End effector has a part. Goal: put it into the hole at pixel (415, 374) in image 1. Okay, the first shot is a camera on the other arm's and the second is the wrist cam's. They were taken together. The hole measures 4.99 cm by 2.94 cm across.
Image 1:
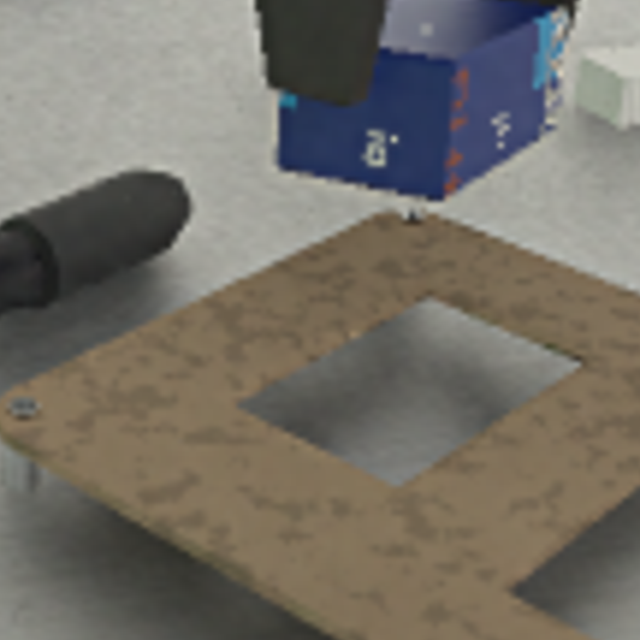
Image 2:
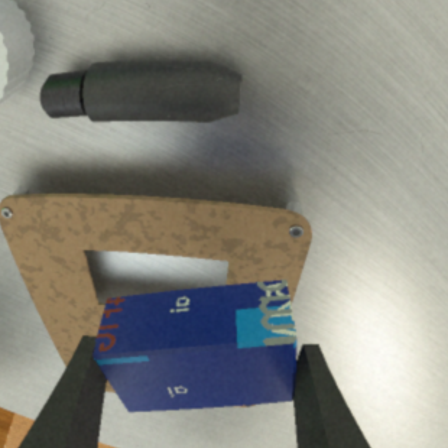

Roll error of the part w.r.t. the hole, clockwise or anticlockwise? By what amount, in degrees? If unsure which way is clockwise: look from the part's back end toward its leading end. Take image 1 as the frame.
11.2° anticlockwise
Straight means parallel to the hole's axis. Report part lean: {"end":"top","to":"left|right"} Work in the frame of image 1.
{"end":"top","to":"left"}
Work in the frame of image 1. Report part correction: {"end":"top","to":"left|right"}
{"end":"top","to":"right"}
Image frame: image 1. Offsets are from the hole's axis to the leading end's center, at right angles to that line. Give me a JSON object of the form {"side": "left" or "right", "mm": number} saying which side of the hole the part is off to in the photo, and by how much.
{"side": "left", "mm": 3}
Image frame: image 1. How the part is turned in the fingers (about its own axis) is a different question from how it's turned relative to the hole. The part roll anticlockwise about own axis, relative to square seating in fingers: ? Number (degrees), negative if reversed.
11.2
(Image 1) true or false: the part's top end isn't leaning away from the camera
false
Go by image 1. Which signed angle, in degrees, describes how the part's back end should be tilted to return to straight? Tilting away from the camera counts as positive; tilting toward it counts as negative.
-6.9°
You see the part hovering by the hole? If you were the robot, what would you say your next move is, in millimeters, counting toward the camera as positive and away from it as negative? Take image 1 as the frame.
+25 mm
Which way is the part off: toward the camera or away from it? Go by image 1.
Away from the camera, 25 mm.
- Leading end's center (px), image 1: (422, 151)
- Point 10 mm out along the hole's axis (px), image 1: (422, 314)
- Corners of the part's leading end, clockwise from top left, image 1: (283, 170), (407, 108), (548, 134), (440, 202)
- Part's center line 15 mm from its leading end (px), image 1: (430, 56)
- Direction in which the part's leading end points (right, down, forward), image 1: [-0.04, 0.95, 0.30]
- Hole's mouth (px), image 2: (155, 286)
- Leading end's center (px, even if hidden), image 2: (202, 321)
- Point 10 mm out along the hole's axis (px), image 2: (149, 308)
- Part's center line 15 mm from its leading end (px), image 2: (200, 364)
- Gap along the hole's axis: 25 mm
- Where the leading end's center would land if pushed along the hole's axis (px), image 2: (211, 259)
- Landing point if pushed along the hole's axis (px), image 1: (404, 295)
